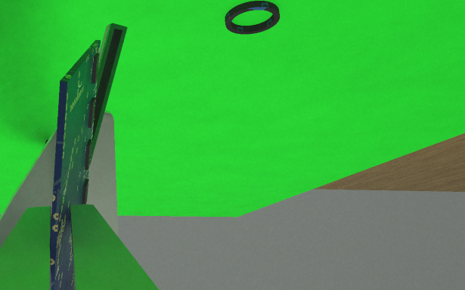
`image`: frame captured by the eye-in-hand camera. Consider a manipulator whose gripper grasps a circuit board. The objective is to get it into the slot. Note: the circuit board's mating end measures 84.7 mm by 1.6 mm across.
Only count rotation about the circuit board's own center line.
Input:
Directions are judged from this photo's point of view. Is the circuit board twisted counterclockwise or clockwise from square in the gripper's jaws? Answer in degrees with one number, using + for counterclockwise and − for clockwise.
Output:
-5
